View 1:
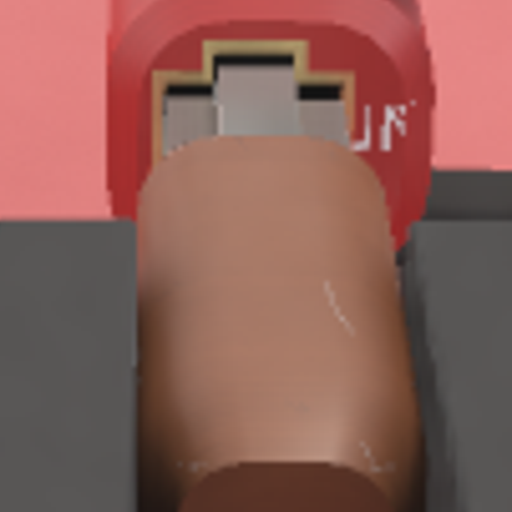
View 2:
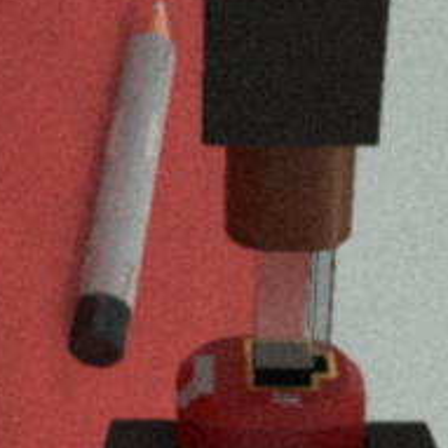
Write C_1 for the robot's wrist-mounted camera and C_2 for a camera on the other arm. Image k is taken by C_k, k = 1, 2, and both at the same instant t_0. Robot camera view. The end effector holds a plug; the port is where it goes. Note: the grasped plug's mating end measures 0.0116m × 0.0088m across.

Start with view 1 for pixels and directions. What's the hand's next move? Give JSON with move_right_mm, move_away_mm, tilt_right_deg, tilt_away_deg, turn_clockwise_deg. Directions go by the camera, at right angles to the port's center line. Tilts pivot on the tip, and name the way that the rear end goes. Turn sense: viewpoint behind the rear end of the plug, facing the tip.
{"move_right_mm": 0.0, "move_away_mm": 0.0, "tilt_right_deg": 0, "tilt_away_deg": 0, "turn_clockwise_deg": 0}
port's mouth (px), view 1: [252, 130]
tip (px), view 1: [253, 143]
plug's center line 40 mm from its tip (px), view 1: [275, 427]
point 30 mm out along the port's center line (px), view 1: [267, 328]
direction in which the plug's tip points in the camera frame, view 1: [0.03, -0.45, 0.89]
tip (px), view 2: [282, 346]
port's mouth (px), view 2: [281, 364]
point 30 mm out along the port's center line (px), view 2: [291, 117]
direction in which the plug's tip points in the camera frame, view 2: [0.00, 0.85, 0.52]
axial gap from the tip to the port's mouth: 2.3 mm
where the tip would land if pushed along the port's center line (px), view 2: [281, 364]
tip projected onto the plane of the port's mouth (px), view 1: [252, 130]
